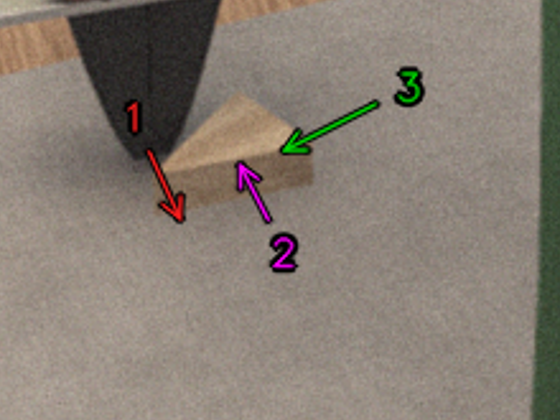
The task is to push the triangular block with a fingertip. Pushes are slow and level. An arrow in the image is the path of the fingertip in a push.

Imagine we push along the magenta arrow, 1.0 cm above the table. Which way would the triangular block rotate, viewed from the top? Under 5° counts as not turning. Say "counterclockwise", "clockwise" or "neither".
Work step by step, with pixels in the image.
The push goes from (268, 220) to (240, 165).
In the image, it goes mostly up.
The center of mass is at (235, 155).
The push's line passes through the center of mass.
Pushing up, through the center of mass, slides it with almost no turn.
Answer: neither
